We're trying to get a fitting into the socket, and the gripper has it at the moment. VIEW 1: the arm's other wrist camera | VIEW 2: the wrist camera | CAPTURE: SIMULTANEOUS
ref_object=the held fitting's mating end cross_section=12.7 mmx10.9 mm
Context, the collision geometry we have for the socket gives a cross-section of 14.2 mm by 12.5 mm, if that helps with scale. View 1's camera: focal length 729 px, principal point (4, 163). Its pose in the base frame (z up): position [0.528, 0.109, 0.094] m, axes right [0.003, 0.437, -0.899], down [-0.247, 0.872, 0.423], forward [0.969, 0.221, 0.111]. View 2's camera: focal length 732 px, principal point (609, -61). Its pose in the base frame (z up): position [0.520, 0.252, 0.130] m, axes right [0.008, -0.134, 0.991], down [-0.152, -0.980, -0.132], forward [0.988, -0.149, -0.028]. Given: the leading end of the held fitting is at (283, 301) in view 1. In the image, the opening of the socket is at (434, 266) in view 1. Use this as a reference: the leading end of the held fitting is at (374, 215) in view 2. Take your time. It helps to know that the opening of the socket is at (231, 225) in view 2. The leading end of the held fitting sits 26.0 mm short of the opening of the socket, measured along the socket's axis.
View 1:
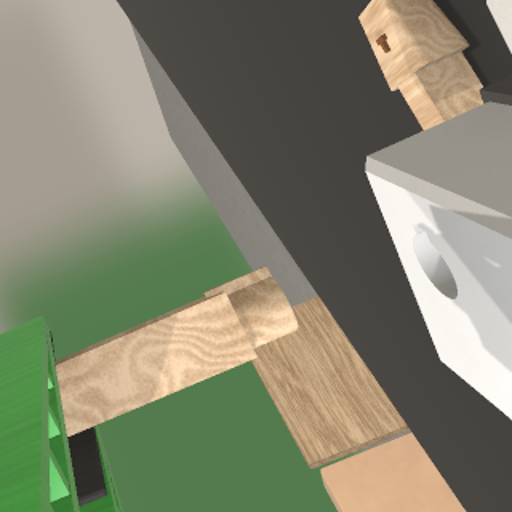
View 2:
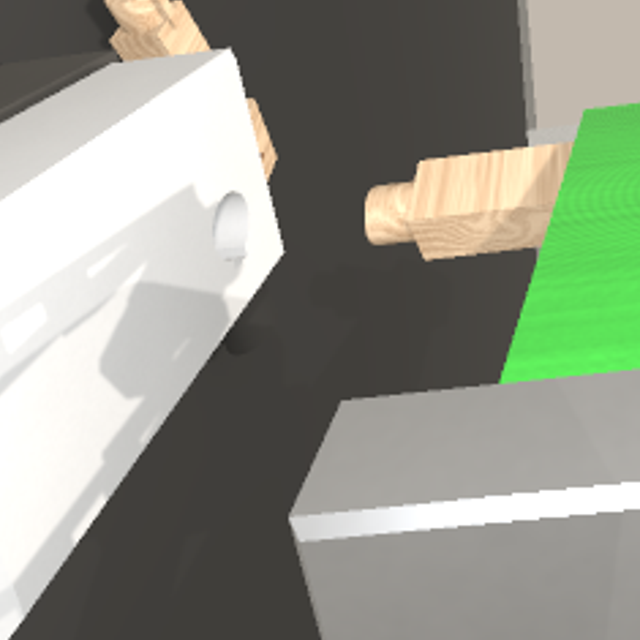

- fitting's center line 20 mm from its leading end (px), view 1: (184, 344)
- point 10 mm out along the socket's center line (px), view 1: (380, 289)
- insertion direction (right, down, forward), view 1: [0.90, -0.42, -0.11]
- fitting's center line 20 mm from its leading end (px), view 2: (475, 203)
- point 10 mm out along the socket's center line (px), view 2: (283, 219)
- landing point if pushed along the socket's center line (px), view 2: (244, 231)
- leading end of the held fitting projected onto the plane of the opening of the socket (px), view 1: (418, 244)
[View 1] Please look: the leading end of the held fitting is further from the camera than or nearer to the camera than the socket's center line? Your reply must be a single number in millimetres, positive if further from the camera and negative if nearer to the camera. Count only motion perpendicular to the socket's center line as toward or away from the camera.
1.1
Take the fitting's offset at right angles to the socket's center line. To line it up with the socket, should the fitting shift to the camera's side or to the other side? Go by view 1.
the camera's side
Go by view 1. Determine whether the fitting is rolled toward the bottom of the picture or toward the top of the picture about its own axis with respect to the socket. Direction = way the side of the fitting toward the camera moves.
up
